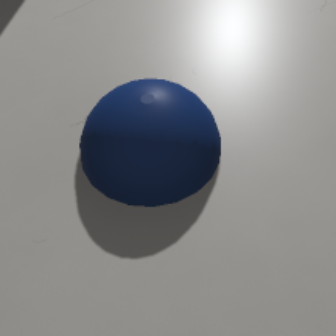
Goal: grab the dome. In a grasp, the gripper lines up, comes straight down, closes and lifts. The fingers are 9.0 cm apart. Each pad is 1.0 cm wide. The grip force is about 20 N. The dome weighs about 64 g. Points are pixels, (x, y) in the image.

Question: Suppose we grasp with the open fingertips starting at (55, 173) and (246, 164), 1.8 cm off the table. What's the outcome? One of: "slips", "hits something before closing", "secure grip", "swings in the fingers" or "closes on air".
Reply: slips
